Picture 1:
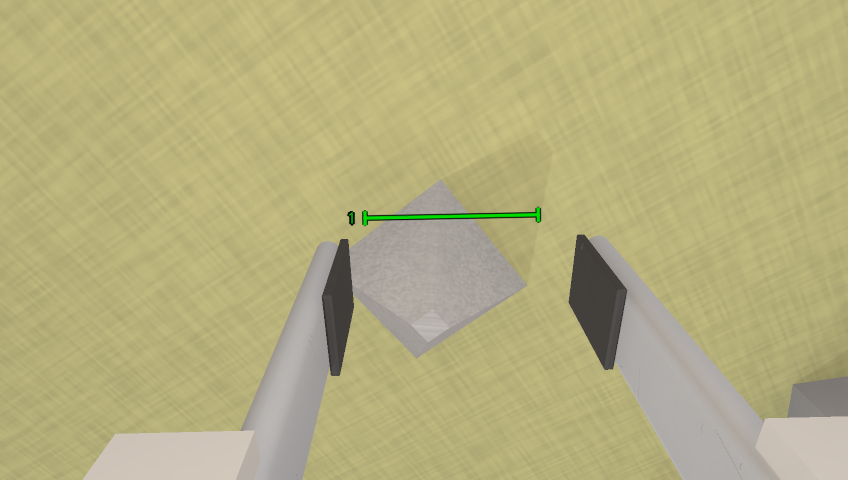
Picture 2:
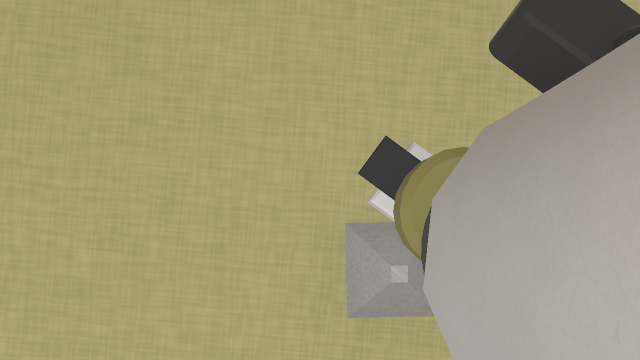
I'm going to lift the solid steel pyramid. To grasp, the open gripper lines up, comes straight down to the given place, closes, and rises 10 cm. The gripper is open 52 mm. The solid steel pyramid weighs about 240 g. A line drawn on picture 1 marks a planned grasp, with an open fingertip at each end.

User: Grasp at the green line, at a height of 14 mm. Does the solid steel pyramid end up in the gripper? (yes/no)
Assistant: no
